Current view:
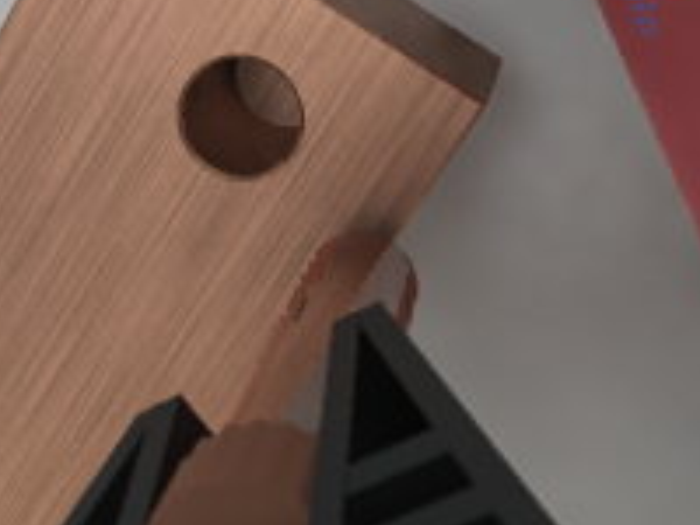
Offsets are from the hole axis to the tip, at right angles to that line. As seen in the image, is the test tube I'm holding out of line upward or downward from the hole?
downward

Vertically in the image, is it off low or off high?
Low

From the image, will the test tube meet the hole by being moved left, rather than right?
Yes

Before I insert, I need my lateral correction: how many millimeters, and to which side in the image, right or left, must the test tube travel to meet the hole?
11 mm, left
